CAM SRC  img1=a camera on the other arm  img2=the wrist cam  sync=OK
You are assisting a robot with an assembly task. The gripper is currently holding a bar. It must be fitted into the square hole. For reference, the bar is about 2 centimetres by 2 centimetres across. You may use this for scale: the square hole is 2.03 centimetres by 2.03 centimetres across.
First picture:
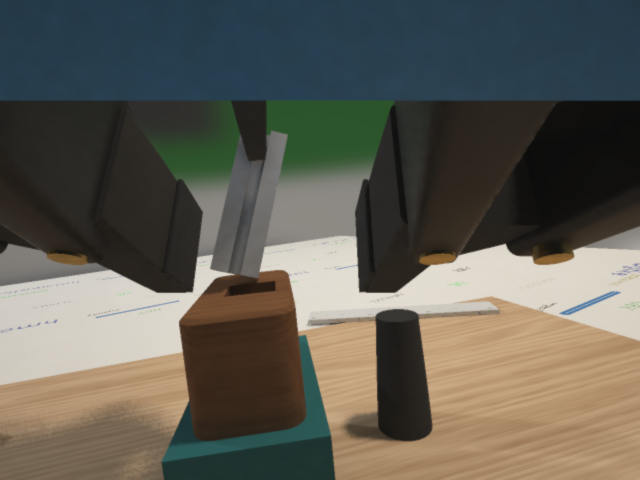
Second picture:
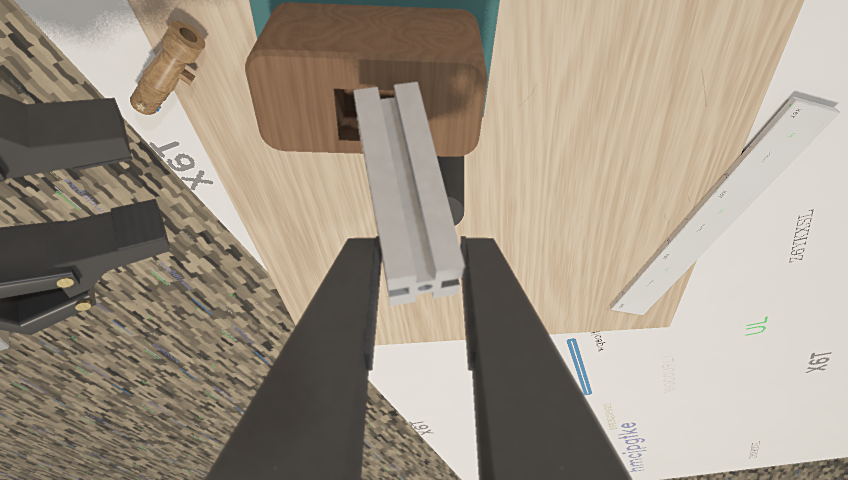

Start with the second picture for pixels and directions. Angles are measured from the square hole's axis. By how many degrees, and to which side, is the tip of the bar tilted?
14° to the left
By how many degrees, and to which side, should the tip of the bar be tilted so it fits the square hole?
14° to the right
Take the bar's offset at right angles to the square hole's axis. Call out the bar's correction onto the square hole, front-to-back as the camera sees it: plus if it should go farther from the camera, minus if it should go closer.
+7.8 mm
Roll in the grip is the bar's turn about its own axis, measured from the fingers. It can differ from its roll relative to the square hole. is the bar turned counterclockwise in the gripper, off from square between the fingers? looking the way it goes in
no
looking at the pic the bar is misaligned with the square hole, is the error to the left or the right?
to the right
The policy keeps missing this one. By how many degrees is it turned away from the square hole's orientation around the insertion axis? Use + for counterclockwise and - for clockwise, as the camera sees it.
2°
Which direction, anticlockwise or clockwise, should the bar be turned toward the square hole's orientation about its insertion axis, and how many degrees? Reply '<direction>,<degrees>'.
clockwise,2
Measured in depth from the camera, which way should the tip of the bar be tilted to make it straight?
Away from the camera
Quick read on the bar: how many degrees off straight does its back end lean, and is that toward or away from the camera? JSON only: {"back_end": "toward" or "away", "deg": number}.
{"back_end": "away", "deg": 16}
